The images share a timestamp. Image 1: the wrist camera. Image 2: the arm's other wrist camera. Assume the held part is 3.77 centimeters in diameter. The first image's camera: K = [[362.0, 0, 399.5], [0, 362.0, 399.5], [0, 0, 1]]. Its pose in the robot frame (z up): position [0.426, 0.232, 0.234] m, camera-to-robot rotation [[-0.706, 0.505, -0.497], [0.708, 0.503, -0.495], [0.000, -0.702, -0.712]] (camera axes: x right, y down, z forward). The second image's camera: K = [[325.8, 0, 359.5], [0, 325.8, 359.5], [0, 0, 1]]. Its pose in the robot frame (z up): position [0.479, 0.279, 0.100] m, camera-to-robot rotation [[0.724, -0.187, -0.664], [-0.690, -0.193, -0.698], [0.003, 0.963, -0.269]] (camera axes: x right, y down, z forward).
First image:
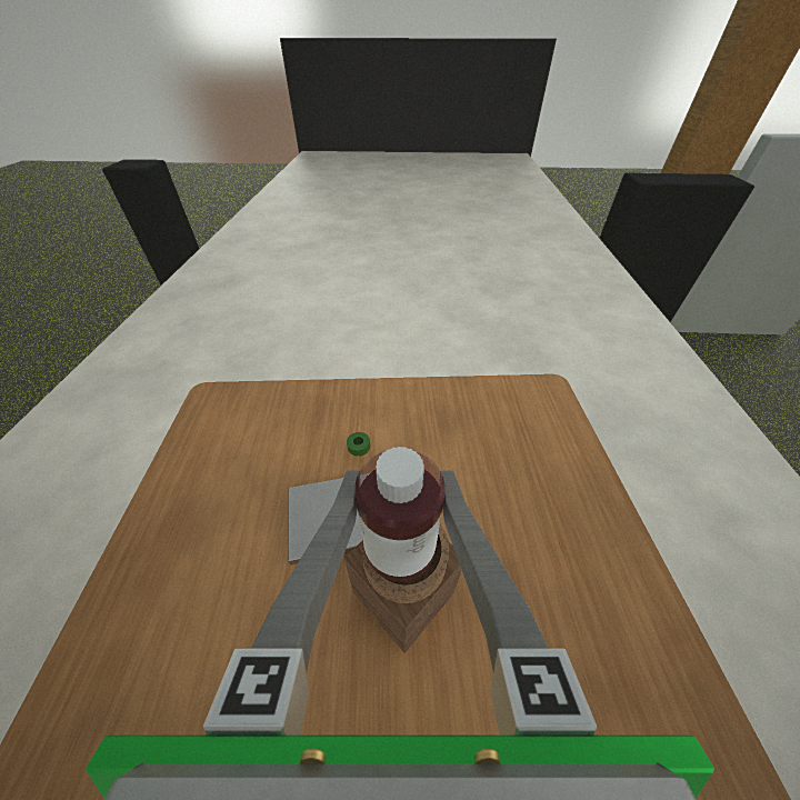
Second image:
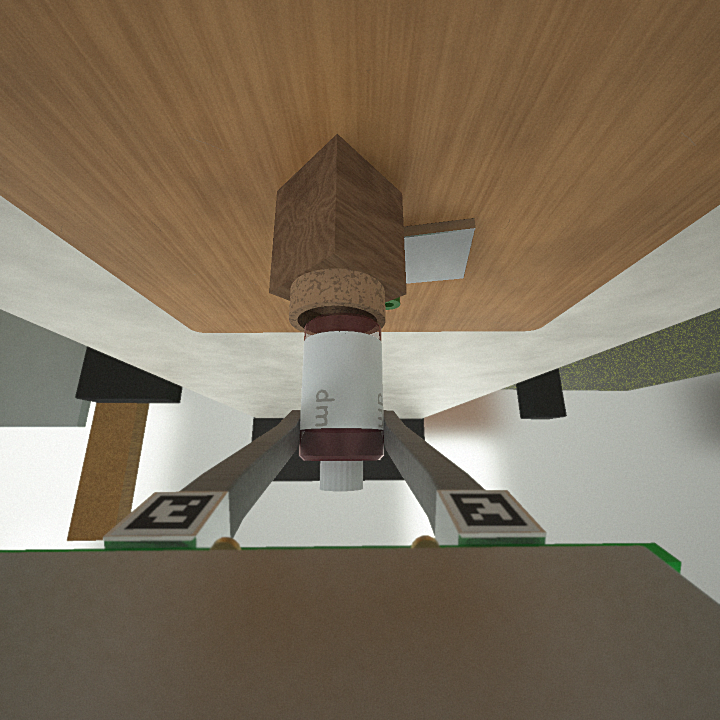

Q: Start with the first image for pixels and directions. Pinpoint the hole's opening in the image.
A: (405, 546)
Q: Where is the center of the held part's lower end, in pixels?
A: (400, 545)
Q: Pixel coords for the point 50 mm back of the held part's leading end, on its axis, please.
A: (400, 498)
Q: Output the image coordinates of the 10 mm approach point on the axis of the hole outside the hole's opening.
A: (405, 538)
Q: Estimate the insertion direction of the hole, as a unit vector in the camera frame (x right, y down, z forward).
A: [0.00, 0.70, 0.71]
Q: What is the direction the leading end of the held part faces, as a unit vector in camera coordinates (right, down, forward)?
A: [0.00, 0.70, 0.71]
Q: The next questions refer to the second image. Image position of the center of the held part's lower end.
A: (343, 326)
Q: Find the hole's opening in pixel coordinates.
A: (337, 322)
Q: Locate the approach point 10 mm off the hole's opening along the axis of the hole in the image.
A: (337, 341)
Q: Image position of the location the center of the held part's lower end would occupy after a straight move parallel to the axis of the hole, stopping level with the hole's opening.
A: (343, 322)
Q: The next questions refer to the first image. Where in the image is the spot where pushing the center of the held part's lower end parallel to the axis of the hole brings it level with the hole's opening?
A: (400, 547)
